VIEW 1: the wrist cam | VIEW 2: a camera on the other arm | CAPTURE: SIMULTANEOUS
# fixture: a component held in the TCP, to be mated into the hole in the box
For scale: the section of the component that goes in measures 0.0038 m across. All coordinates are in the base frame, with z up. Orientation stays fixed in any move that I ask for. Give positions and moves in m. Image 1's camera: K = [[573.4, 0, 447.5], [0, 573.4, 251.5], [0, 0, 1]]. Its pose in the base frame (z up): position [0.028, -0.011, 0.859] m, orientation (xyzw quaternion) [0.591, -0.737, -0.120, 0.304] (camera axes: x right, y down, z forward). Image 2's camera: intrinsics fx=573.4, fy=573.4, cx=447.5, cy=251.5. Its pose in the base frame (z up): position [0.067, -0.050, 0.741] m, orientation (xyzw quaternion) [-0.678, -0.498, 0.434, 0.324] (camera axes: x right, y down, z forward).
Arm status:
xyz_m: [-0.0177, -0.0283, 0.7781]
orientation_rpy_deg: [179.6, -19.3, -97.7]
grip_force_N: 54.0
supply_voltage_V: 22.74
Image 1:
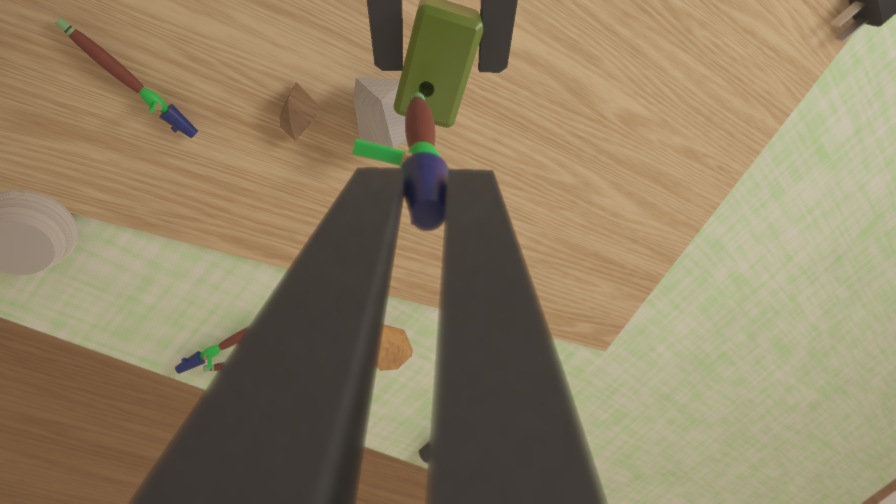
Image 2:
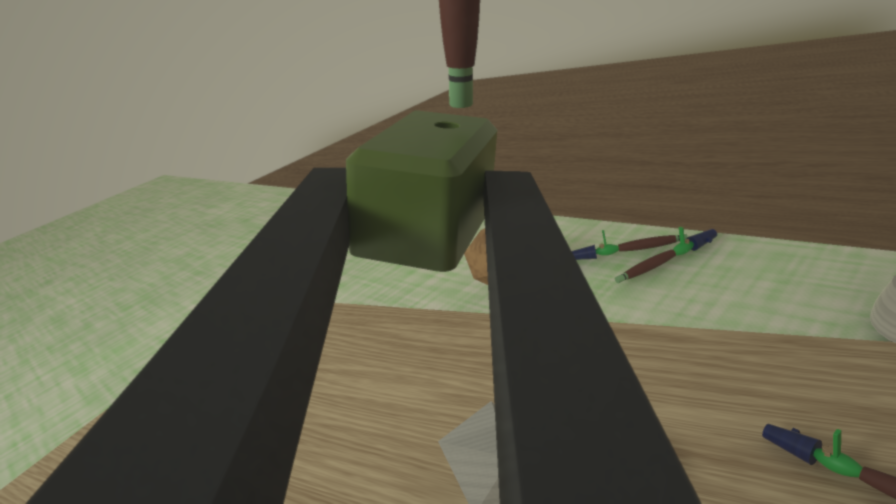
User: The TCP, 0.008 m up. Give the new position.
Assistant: [-0.0177, -0.0283, 0.7861]

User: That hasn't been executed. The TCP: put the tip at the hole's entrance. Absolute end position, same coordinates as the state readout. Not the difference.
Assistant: [-0.0164, -0.0315, 0.7759]
